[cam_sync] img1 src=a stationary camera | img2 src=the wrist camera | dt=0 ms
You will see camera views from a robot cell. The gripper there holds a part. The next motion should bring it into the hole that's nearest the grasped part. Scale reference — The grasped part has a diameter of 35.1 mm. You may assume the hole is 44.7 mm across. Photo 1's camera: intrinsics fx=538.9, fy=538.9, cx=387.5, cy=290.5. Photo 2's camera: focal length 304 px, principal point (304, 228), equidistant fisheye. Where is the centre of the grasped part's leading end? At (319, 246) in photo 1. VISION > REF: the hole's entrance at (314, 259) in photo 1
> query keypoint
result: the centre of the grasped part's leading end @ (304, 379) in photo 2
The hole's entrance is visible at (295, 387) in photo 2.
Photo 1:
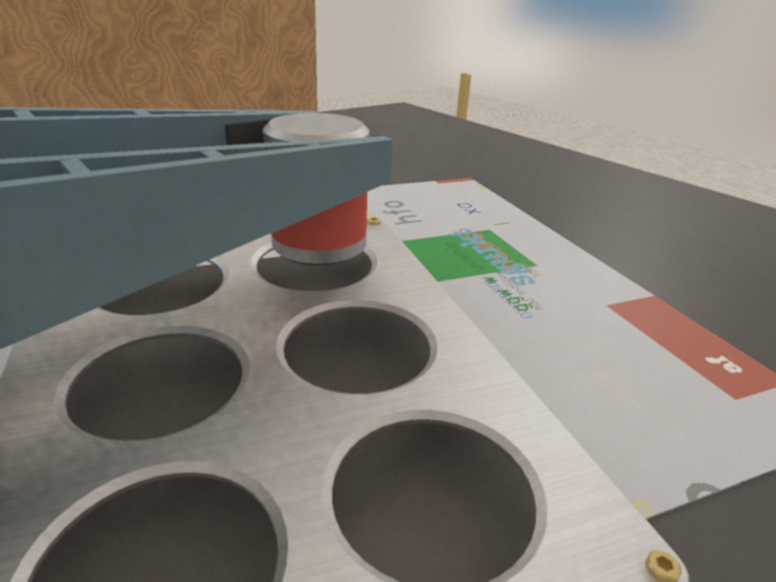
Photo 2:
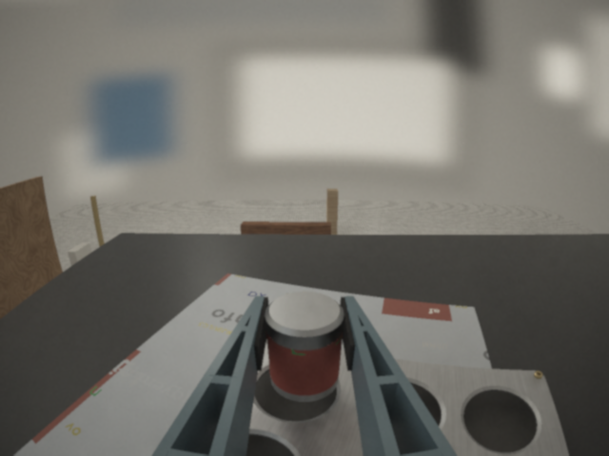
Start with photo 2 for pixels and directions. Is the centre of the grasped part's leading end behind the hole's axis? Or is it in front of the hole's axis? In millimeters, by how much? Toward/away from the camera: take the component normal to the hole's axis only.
In front, 0.9 mm
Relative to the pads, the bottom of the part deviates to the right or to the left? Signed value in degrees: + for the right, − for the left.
0
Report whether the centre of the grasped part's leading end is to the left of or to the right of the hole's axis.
Right
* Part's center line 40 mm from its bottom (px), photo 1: (317, 139)
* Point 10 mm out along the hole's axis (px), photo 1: (314, 236)
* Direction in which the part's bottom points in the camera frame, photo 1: [-0.04, 0.86, 0.50]
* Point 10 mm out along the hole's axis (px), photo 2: (295, 375)
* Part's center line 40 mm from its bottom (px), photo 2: (304, 318)
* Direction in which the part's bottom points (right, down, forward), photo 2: [0.00, 0.95, 0.31]
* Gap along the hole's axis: 7.7 mm
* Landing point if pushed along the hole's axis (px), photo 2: (304, 388)
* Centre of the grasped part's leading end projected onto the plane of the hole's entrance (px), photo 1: (319, 265)
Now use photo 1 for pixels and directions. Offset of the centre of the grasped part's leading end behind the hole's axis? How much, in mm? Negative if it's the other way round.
-4.5
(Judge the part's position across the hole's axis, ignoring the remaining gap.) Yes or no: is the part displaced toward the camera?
Yes
